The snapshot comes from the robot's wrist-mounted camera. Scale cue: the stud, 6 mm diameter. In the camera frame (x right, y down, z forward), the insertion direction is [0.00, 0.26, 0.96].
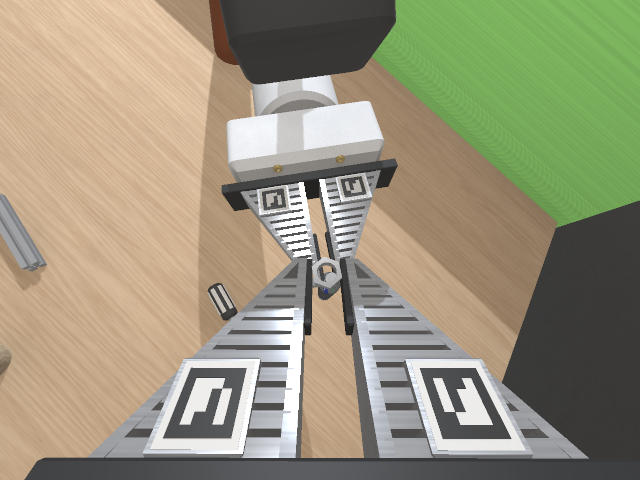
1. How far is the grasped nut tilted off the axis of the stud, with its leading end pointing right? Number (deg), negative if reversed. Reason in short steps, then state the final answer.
Leading end at (326,274)
10 mm back along its center line: (327,269)
If it were straight, that would be at (327,270)
The difference has a component of 0.5 px left
At about 3.09 px/mm, that's 0.5 / 3.09 = 0.2 mm
Its tail end leans asin(0.2 / 10) = 1° that way, so its leading end points right
Answer: 1

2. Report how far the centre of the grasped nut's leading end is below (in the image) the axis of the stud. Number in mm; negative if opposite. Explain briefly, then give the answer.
Leading end at (326,274), stud at (331,278)
Gap along the axis ≈ 20.7 mm
Pushed straight on, it lands at (324,281)
Its miss has a component of 2.5 px down in the image
Scale that way ≈ 2.24 px/mm
Offset = 2.5 / 2.24 = 1.1 mm
Answer: 1.1
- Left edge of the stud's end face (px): (325,278)
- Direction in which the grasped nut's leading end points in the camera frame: [0.02, 0.30, 0.95]
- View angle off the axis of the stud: 8°
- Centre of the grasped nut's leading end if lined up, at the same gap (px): (335,271)
